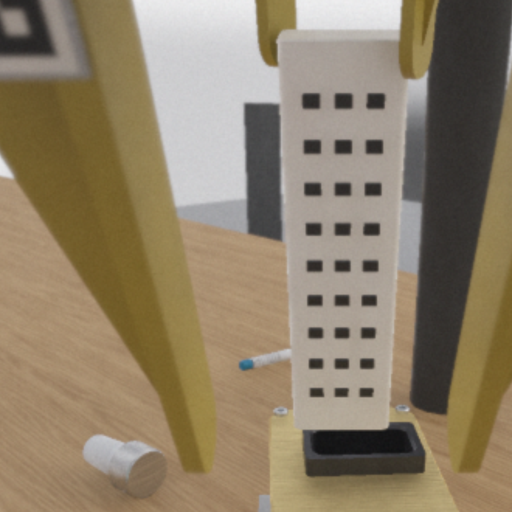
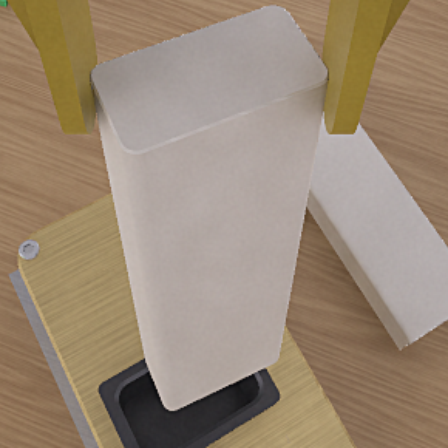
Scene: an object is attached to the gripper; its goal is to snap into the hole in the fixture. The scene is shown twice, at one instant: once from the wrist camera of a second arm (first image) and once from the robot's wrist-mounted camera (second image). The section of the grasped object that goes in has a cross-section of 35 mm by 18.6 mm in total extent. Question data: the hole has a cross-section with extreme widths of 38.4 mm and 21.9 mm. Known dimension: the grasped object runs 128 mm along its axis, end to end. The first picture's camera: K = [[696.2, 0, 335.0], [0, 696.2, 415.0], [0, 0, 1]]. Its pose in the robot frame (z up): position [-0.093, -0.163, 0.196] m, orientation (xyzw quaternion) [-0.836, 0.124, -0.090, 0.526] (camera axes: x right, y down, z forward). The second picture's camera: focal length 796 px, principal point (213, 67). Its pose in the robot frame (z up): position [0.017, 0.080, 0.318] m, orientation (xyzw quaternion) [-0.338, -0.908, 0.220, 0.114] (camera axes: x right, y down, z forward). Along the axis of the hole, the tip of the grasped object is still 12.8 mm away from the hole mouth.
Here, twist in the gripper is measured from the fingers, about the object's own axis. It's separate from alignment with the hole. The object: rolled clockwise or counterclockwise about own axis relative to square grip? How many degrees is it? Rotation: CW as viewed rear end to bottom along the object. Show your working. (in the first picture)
Across its bottom, its midline runs from (294, 415) to (387, 415)
Square in the fingers, that would run from (299, 404) to (384, 426)
So it's rolled about 25° counterclockwise
Final answer: 25 deg counterclockwise

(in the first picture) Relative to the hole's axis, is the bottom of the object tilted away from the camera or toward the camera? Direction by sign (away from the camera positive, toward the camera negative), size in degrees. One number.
11

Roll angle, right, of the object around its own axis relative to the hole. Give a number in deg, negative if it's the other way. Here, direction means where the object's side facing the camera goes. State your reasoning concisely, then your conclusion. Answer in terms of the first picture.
Across its bottom, its midline runs from (294, 415) to (387, 415)
Matched to the hole, that would run from (294, 417) to (386, 412)
So it's rolled about 5° left
Final answer: -5

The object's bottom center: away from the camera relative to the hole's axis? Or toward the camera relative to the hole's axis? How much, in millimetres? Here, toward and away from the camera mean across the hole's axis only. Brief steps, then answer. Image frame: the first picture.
Bottom at (341, 415), hole at (362, 439)
Gap along the axis ≈ 12.8 mm
Pushed straight in, it lands at (340, 445)
Its miss has a component of 6.5 px toward the camera
Scale that way ≈ 1.19 px/mm
Offset = 6.5 / 1.19 = 5.5 mm
Final answer: 5.5 mm toward
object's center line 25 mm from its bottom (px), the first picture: (341, 359)
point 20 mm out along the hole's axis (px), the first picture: (364, 392)
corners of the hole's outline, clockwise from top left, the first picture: (311, 428), (405, 426), (415, 451), (315, 454)
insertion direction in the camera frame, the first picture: [-0.02, 0.90, 0.43]
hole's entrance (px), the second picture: (189, 392)
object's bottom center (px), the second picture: (212, 355)
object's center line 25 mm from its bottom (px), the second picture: (211, 322)
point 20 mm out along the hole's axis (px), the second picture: (192, 383)
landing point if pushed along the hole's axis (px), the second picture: (209, 362)

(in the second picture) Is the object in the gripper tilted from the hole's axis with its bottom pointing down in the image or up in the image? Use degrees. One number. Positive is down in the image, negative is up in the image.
10

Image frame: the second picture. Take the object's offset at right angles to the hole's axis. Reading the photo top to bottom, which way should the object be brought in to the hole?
Toward the bottom

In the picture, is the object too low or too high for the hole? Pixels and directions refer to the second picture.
It's too high in the picture.
